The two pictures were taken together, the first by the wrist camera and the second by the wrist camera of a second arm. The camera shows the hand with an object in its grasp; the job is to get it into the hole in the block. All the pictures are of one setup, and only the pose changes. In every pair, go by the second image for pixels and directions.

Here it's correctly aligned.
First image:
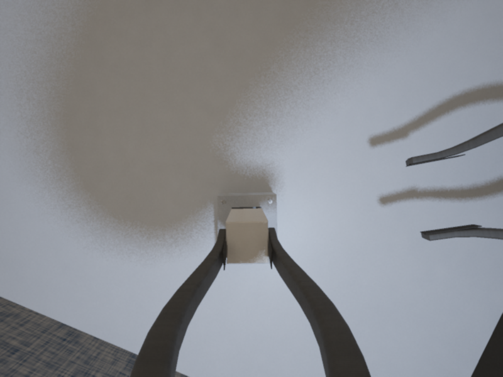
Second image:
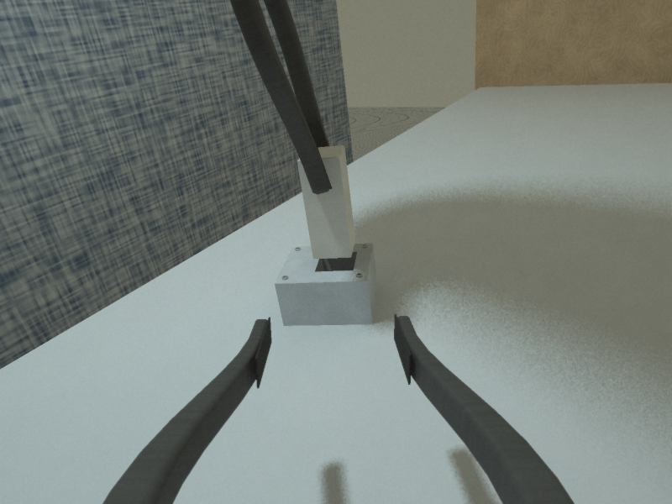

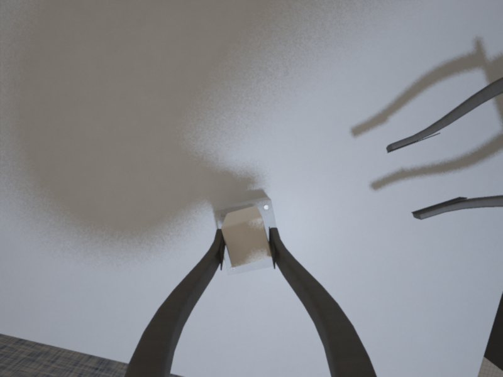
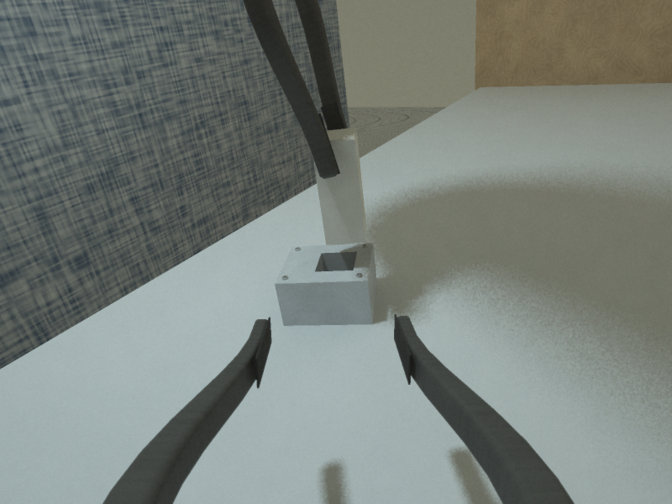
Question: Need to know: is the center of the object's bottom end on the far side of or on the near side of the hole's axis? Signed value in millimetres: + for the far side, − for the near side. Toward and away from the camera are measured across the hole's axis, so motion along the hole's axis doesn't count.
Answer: -2
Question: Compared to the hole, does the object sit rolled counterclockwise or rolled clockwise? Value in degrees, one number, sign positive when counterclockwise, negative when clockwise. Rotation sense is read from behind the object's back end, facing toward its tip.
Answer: 4
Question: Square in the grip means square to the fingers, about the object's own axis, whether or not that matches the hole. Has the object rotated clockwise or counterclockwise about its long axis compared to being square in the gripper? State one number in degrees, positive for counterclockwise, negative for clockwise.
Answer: 14
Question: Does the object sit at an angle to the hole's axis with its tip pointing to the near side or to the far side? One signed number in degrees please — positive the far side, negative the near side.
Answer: 1
